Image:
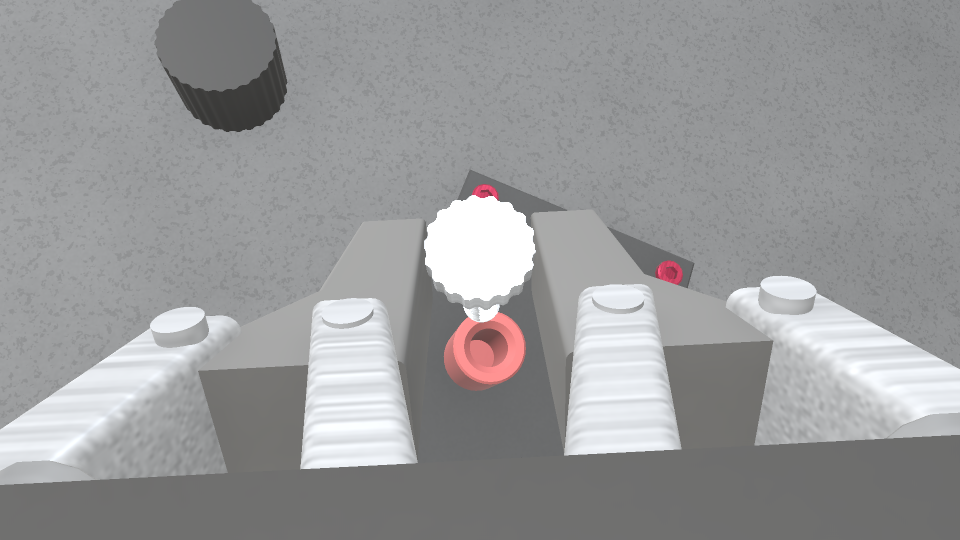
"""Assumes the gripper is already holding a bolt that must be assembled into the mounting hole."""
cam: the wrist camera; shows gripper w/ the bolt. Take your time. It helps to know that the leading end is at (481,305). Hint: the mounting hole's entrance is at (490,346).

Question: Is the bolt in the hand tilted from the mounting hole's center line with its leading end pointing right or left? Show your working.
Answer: Leading end at (481,305)
20 mm back along its center line: (480,264)
If it were straight, that would be at (505,276)
The difference has a component of 24.5 px left
At about 7.25 px/mm, that's 24.5 / 7.25 = 3.4 mm
Its rear end leans asin(3.4 / 20) = 10° that way, so its leading end points right
Final answer: right
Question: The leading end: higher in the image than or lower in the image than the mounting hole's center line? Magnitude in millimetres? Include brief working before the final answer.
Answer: Leading end at (481,305), mounting hole at (490,346)
Gap along the axis ≈ 12.7 mm
Pushed straight in, it lands at (470,319)
Its miss has a component of 26.8 px up in the image
Scale that way ≈ 5.4 px/mm
Offset = 26.8 / 5.4 = 5.0 mm
Final answer: higher, 5.0 mm
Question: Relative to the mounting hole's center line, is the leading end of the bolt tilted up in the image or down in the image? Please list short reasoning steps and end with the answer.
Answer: Leading end at (481,305)
20 mm back along its center line: (480,264)
If it were straight, that would be at (505,276)
The difference has a component of 12.0 px up in the image
At about 7.12 px/mm, that's 12.0 / 7.12 = 1.7 mm
Its rear end leans asin(1.7 / 20) = 5° that way, so its leading end points down in the image
Final answer: down
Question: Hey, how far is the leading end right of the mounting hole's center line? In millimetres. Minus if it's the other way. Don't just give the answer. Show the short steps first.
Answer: Leading end at (481,305), mounting hole at (490,346)
Gap along the axis ≈ 12.7 mm
Pushed straight in, it lands at (470,319)
Its miss has a component of 19.8 px left
Scale that way ≈ 5.38 px/mm
Offset = 19.8 / 5.38 = 3.7 mm
Final answer: -3.7
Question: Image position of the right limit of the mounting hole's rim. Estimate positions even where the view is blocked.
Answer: (509,347)
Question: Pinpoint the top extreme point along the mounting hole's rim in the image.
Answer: (490,327)
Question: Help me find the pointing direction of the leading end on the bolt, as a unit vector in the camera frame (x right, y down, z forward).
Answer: [0.01, 0.33, 0.94]
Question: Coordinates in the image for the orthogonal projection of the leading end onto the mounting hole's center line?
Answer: (503,336)
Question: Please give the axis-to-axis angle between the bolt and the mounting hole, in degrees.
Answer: 11°
